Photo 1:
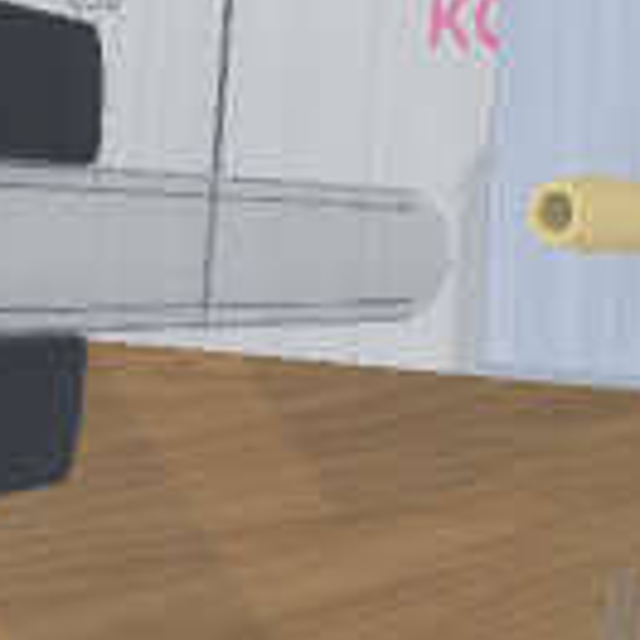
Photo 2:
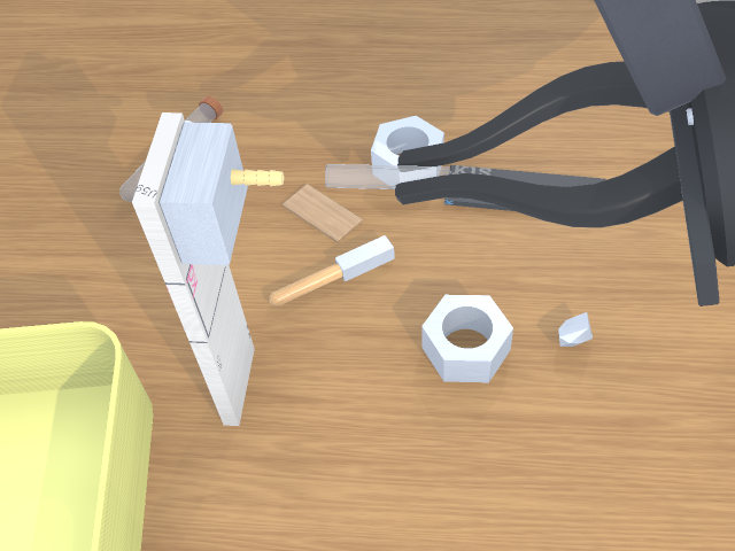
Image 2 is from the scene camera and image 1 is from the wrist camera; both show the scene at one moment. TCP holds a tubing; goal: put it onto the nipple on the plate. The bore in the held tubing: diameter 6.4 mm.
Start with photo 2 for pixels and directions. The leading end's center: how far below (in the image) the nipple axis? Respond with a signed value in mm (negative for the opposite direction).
-1.4
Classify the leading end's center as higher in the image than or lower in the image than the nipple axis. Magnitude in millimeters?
higher, 1.4 mm
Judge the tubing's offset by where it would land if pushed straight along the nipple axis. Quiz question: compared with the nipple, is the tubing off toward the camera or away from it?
Away from it
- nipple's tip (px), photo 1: (555, 212)
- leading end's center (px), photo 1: (397, 254)
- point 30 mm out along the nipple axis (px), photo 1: (263, 194)
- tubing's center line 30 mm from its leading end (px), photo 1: (10, 247)
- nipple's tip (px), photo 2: (282, 178)
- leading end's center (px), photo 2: (326, 175)
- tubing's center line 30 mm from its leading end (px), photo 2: (407, 177)
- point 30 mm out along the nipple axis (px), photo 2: (363, 180)
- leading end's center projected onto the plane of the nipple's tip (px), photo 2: (284, 174)
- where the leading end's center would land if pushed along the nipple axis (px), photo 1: (535, 256)
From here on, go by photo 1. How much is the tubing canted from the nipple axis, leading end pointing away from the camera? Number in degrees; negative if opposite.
0
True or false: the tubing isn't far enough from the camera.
False
